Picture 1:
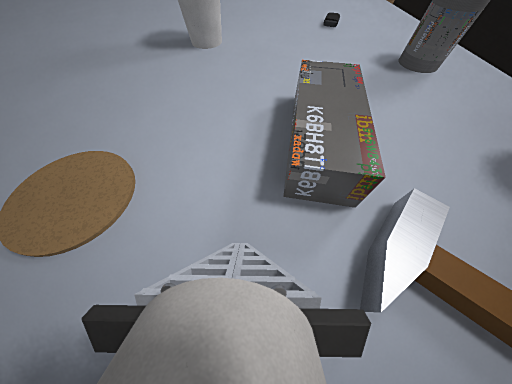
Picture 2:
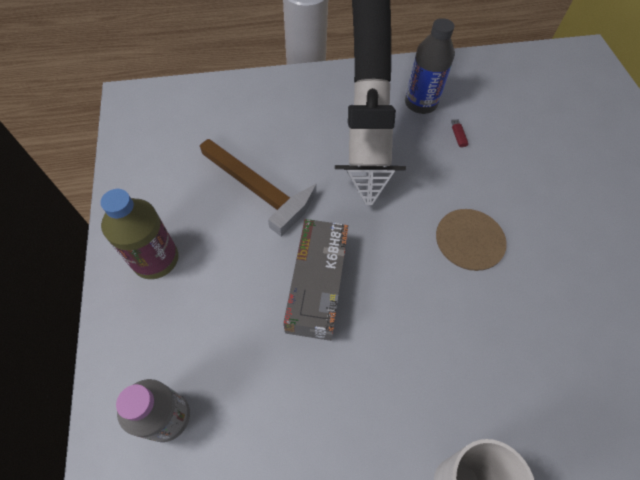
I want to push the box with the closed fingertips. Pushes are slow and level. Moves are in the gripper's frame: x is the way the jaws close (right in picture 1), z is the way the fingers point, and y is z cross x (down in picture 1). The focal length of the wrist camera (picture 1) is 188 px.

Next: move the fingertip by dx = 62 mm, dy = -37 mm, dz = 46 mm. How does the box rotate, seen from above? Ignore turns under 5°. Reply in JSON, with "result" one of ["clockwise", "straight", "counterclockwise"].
{"result": "counterclockwise"}

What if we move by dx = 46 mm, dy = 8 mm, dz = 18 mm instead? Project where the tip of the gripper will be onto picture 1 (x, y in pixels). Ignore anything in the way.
[305, 240]

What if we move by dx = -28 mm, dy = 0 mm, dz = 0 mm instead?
[194, 245]
